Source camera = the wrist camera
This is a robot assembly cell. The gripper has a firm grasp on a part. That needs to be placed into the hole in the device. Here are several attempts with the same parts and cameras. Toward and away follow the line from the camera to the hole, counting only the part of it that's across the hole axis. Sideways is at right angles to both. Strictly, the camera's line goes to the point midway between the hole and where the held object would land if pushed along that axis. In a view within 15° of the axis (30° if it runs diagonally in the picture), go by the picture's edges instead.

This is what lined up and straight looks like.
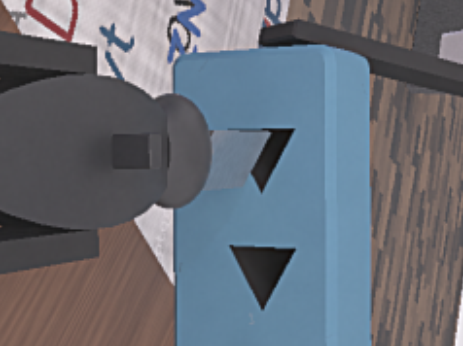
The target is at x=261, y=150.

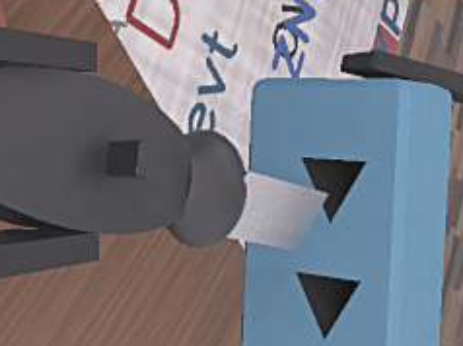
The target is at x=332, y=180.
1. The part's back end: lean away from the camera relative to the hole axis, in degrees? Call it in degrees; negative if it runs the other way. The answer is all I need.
4
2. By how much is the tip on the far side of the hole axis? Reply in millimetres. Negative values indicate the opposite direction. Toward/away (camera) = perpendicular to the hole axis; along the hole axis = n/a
-2.9
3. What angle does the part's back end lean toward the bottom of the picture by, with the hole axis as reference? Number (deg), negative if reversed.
-11
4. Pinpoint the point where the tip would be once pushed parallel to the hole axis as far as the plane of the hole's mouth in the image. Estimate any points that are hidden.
x=347, y=208

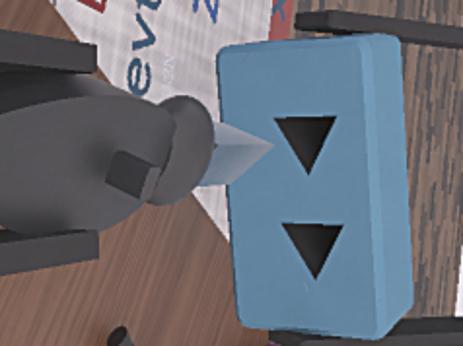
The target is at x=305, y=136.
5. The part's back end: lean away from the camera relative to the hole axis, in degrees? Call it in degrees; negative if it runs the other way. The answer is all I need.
-3
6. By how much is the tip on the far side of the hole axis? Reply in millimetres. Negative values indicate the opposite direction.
1.3
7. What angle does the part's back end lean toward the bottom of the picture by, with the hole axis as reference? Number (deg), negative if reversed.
-8
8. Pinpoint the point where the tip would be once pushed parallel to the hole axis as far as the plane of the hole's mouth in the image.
x=298, y=131

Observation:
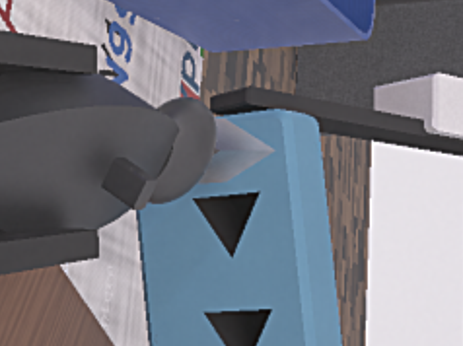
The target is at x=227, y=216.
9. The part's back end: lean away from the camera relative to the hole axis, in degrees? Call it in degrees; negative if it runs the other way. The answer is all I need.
7
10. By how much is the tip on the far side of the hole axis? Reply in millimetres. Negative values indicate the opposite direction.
-7.6
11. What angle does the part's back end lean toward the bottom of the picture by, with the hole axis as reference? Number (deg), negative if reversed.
0
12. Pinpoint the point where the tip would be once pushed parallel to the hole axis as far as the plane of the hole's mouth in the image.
x=259, y=151

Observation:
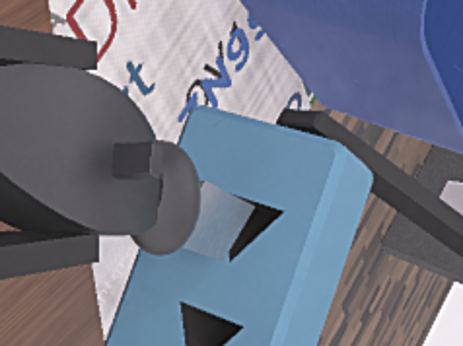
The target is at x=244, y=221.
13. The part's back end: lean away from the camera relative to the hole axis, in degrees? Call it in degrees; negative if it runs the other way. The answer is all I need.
0
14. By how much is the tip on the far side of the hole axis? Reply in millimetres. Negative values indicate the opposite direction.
0.5
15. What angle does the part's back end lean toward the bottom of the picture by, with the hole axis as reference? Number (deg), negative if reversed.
0
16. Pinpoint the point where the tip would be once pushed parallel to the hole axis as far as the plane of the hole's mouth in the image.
x=237, y=230

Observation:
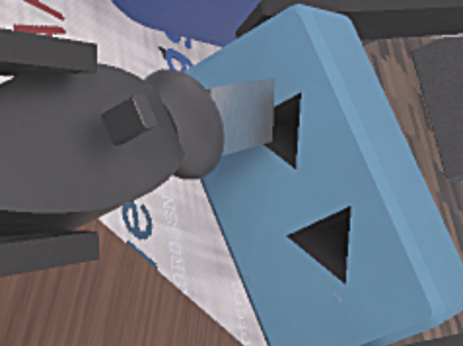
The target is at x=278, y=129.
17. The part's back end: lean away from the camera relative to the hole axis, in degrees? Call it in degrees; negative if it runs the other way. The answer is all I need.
1
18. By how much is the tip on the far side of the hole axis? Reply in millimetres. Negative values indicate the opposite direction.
1.9
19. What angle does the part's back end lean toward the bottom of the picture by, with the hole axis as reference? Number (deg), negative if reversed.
7
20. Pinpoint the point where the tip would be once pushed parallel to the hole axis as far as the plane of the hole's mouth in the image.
x=270, y=107

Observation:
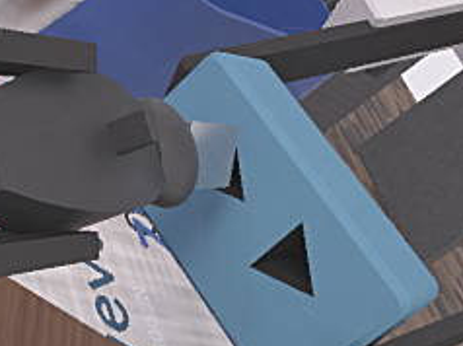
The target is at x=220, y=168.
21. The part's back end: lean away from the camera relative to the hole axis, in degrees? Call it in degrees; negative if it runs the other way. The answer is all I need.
-5
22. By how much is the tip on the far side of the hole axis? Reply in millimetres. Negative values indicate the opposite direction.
-3.9
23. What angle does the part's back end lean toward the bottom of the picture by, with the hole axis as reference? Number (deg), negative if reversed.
0
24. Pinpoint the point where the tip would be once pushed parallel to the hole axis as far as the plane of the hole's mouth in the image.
x=237, y=152

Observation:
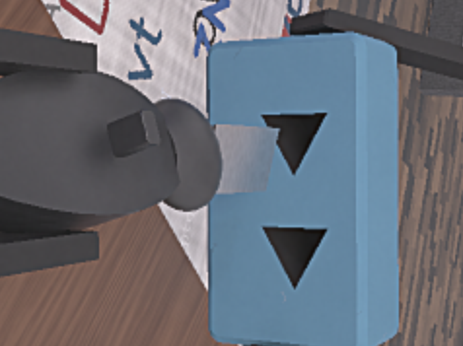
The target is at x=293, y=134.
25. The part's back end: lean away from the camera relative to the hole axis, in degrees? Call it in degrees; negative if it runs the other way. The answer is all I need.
2
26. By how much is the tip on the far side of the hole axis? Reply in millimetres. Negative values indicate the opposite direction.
-0.5
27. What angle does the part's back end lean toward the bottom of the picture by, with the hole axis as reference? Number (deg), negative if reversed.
-1
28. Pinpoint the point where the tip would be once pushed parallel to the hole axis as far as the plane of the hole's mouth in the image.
x=295, y=155
